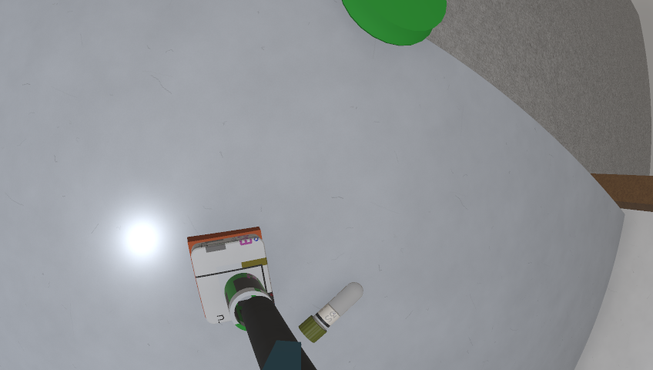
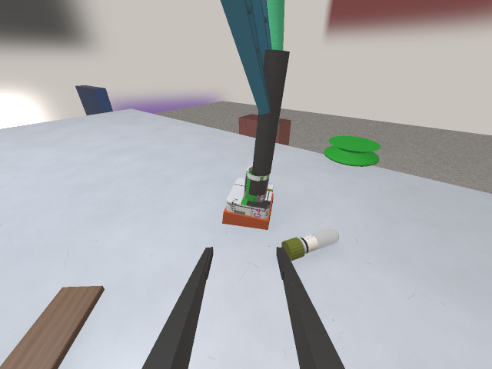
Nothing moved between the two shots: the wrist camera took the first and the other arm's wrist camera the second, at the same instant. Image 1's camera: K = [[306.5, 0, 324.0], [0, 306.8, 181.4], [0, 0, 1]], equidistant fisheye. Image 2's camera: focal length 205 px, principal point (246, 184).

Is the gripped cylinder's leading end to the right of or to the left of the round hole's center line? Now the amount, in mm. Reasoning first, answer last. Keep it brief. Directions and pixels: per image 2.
Leading end at (261, 171), round hole at (258, 170)
Gap along the axis ≈ 0.5 mm
Pushed straight in, it lands at (261, 171)
Its miss has a component of 3.2 px to the right
Scale that way ≈ 0.96 px/mm
Offset = 3.2 / 0.96 = 3.3 mm
Answer: right, 3.3 mm
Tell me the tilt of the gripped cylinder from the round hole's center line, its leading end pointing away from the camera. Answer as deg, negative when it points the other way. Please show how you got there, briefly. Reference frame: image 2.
If it were straight, the gripped cylinder would be seen about 63° from end-on
It's seen about 64° from end-on
Its rear end leans 64 - 63 = 1° further from the camera, so its leading end points nearer to the camera
Answer: -1
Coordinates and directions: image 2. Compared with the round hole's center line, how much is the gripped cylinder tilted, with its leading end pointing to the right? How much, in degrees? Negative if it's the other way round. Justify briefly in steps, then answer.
Leading end at (261, 171)
50 mm back along its center line: (267, 122)
If it were straight, that would be at (268, 122)
The difference has a component of 0.7 px to the left
At about 1.1 px/mm, that's 0.7 / 1.1 = 0.6 mm
Its rear end leans asin(0.6 / 50) = 1° that way, so its leading end points to the right
Answer: 1
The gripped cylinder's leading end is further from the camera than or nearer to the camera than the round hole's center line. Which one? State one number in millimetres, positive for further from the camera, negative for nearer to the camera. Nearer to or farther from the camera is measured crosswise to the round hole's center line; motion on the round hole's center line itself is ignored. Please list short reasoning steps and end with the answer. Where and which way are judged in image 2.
Image 2: leading end at (261, 171), round hole at (258, 170)
Image 1: leading end at (258, 311), round hole at (252, 311)
Let g be the gap along the axis, d the offset away from image 2's camera, and s the offset to the right in image 2
s ≈ 3.3 mm
In image 2 it looks 0.0 mm out along the axis: 0.89 g + 0.46 d = 0.0
In image 1 it looks 1.3 mm out along the axis: 0.46 g - 0.89 d + 0.07 s = 1.3
Solving: g = 0.5 mm, d = -0.9 mm
Answer: -0.9
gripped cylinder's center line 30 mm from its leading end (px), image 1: (270, 337)
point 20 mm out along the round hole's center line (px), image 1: (259, 328)
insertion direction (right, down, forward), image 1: [-0.39, -0.03, 0.92]
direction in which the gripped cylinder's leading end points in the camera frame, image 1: [-0.37, -0.01, 0.93]
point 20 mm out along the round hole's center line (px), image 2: (260, 152)
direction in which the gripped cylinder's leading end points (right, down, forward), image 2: [-0.08, 0.86, 0.50]
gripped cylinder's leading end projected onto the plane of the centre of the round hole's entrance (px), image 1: (258, 311)
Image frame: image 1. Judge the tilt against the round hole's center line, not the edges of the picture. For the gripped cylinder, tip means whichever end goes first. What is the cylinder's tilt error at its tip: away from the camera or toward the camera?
The tip is off by 2° away from the camera.
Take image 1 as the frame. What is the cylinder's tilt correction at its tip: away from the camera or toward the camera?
The tip needs 2° toward the camera.
